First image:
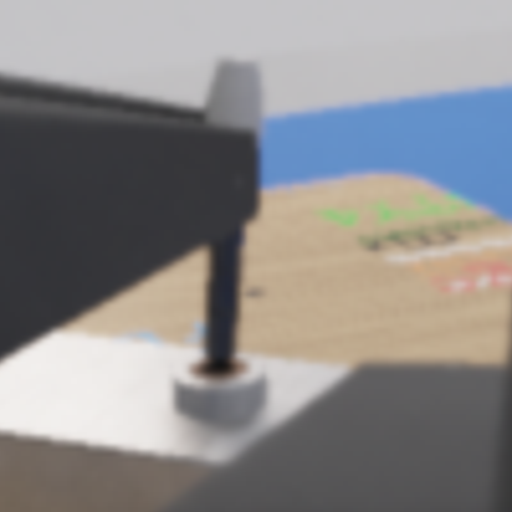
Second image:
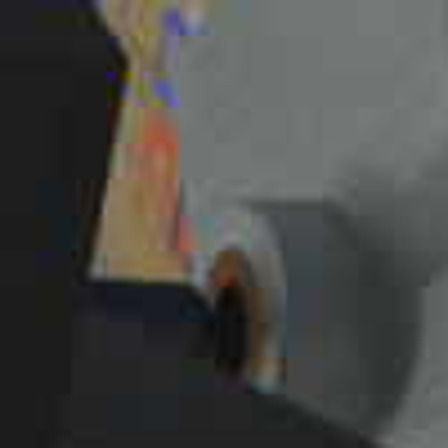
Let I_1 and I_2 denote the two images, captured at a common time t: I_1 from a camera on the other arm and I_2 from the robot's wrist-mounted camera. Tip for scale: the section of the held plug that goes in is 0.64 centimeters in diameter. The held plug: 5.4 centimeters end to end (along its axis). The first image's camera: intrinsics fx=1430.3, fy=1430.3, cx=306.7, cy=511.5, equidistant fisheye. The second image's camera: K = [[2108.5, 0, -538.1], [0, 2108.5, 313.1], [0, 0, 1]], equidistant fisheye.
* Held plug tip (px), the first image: (219, 358)
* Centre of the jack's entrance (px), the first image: (218, 368)
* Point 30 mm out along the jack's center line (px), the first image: (211, 208)
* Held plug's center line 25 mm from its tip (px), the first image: (227, 223)
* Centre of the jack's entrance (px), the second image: (229, 334)
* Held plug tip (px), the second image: (201, 332)
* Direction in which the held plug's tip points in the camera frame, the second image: [0.99, 0.05, -0.09]
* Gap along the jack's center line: 0.2 cm
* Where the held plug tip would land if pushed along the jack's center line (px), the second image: (228, 332)
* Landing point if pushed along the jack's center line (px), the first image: (219, 368)
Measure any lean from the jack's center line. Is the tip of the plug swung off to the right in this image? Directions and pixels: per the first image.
No.
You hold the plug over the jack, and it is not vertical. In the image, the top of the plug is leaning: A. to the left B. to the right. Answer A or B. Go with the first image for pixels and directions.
B
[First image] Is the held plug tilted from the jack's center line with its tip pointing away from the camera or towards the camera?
Towards
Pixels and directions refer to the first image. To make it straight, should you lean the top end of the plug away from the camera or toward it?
toward
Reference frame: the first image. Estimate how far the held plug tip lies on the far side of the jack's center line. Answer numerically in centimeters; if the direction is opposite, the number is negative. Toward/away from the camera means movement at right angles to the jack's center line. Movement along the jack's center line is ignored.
0.0
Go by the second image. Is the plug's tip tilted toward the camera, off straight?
Yes.
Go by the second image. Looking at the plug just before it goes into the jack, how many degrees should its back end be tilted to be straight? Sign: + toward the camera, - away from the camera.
+6°
